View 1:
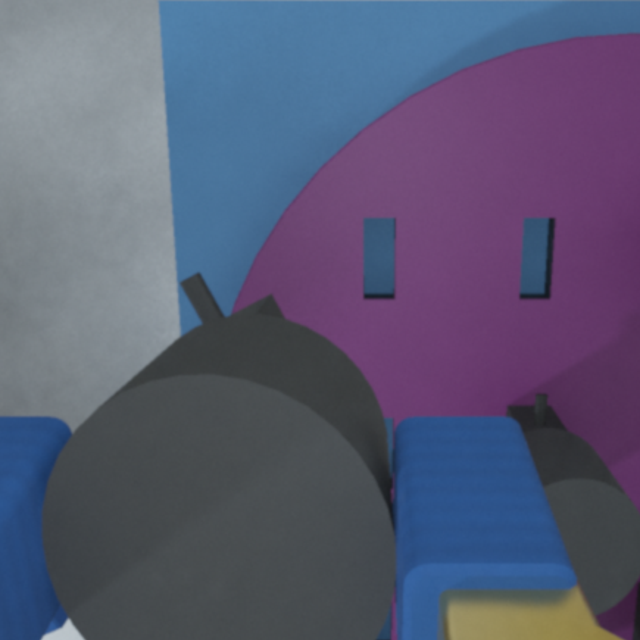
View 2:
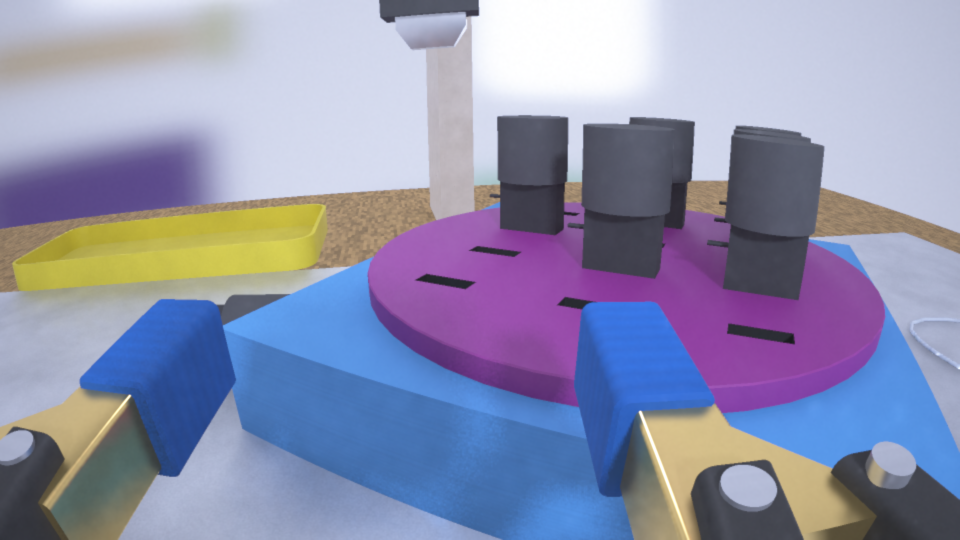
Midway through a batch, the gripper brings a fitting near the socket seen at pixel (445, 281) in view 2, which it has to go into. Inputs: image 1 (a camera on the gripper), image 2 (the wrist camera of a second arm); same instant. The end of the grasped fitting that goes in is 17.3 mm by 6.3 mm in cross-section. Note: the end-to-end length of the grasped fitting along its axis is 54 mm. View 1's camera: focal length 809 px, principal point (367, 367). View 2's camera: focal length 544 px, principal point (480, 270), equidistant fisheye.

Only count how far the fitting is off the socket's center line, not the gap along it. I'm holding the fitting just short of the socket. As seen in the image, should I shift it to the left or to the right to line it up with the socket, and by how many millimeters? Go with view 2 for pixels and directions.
To the right, 2 mm
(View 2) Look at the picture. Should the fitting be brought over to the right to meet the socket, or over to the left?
right
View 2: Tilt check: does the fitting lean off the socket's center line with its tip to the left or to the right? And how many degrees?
right, 2°
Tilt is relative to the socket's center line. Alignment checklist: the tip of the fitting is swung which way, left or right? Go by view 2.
right
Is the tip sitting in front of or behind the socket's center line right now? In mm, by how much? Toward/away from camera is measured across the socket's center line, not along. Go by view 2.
in front, 15 mm
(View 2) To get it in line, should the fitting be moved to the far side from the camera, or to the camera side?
To the far side from the camera, 15 mm.
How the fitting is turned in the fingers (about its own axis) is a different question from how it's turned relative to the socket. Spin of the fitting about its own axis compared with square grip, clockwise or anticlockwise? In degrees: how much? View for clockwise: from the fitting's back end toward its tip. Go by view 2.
anticlockwise, 27°
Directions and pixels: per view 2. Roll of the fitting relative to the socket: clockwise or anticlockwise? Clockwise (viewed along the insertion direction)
anticlockwise
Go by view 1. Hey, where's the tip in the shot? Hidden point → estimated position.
(288, 377)
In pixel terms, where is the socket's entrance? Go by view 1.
(379, 259)
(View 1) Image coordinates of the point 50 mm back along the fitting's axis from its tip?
(229, 530)
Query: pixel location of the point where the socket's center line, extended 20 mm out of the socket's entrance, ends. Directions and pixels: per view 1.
(380, 274)
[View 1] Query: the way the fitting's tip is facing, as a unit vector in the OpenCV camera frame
[0.00, -0.24, 0.97]
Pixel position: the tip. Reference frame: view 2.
(432, 48)
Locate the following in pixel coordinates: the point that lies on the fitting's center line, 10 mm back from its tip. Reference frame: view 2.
(430, 9)
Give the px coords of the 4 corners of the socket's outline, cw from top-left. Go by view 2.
(414, 280), (426, 273), (476, 282), (465, 289)
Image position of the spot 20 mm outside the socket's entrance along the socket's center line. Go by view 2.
(443, 216)
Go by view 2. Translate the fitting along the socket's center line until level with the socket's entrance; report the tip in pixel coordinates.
(440, 299)
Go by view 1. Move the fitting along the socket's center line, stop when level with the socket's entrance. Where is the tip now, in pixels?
(317, 288)
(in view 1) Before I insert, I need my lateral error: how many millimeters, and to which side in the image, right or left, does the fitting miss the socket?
14 mm, left
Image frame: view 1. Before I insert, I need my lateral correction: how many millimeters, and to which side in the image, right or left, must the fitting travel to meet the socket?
14 mm, right
